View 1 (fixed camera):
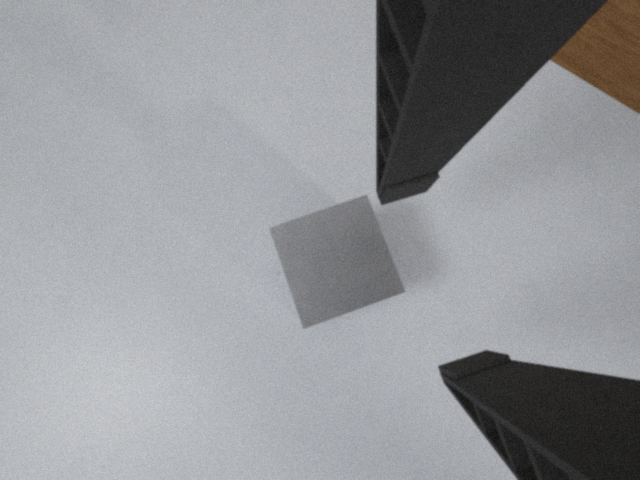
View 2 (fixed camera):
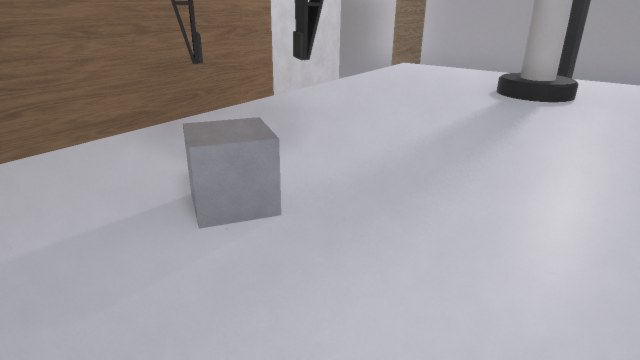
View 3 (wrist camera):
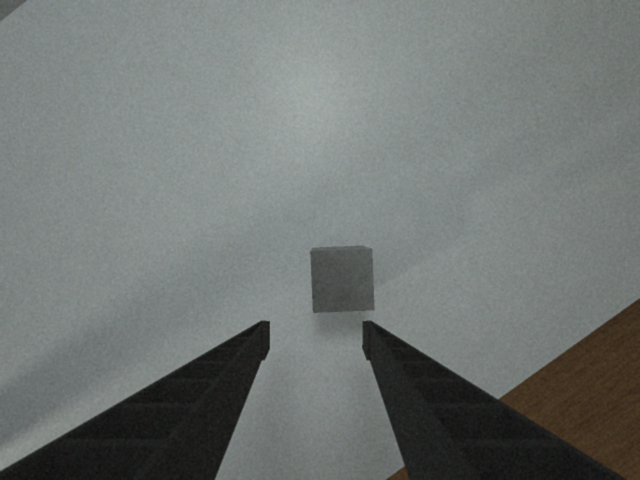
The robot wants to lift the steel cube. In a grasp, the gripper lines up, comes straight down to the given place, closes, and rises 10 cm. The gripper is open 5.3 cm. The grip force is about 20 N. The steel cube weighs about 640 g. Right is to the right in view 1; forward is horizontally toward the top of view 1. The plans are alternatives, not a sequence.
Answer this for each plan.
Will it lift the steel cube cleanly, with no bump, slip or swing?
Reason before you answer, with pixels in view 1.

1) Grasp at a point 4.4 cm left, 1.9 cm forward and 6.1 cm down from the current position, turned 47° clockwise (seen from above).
Open fingertips: (273, 297) and (329, 203)
Their height above the table: 1.5 cm
Way in: clear.
The fingers overlap it by 2.8 cm from their tips.
They meet a corner or a slope.
That's too steep for friction to hold.
Answer: No.

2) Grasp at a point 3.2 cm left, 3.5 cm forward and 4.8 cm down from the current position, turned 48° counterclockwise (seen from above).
Open fingertips: (275, 186) and (380, 234)
Their height above the table: 2.8 cm
Way in: a finger hits the steel cube at (383, 235).
Answer: No.
